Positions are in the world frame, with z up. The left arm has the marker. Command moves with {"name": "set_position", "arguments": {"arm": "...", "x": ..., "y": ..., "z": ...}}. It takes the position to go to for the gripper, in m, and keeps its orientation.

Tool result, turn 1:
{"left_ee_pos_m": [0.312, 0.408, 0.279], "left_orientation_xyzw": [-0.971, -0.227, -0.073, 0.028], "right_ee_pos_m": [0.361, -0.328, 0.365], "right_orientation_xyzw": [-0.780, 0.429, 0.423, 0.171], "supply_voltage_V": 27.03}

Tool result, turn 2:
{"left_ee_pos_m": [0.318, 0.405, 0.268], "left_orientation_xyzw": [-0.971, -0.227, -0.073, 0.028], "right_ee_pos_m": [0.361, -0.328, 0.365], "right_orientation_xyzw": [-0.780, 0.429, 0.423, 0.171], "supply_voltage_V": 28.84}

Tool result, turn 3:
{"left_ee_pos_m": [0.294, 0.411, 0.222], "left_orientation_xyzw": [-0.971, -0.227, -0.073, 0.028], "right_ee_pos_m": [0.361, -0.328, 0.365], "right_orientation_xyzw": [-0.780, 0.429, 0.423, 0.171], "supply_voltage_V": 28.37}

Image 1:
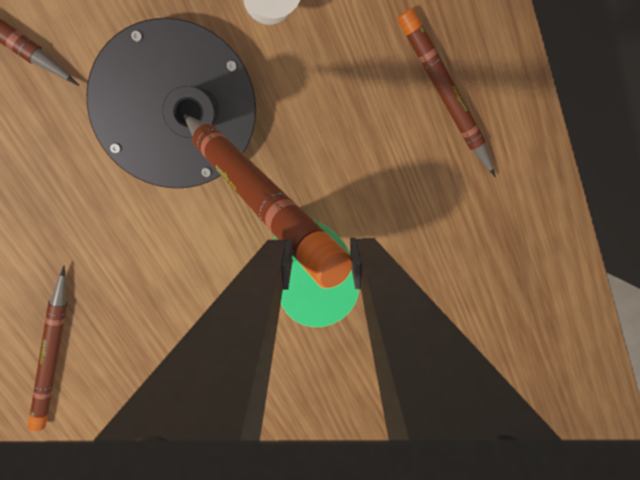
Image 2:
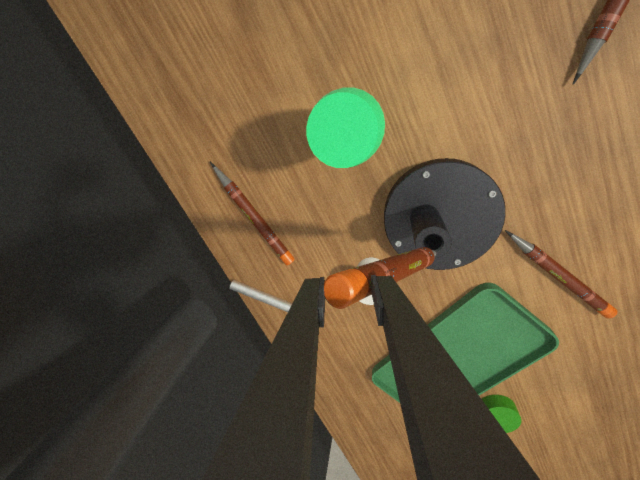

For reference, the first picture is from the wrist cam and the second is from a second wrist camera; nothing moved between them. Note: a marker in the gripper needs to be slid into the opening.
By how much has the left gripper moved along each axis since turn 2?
[-0.024, 0.006, -0.046]
